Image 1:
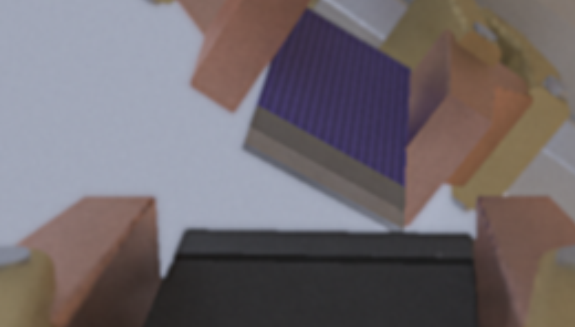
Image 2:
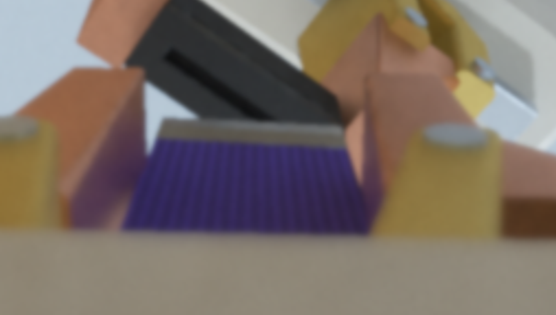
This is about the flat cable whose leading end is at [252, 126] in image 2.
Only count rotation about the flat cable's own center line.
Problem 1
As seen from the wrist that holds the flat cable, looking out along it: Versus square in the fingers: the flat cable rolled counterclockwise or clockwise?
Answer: clockwise
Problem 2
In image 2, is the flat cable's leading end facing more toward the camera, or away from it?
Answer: away
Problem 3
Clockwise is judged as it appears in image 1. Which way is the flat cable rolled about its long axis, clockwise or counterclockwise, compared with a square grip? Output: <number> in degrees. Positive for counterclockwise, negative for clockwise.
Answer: 3
